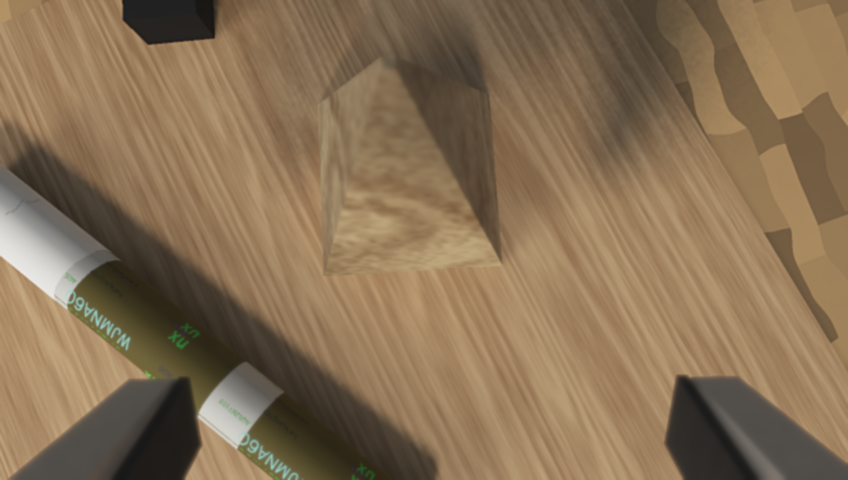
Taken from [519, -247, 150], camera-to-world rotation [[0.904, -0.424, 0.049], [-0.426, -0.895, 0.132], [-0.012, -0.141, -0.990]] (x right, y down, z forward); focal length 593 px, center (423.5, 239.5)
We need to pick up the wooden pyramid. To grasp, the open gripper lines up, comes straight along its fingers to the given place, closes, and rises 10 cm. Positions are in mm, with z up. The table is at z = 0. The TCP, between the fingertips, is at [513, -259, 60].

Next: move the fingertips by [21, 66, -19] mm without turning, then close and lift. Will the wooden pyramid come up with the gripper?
No

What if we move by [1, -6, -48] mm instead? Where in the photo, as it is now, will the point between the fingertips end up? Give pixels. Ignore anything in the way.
[446, 404]
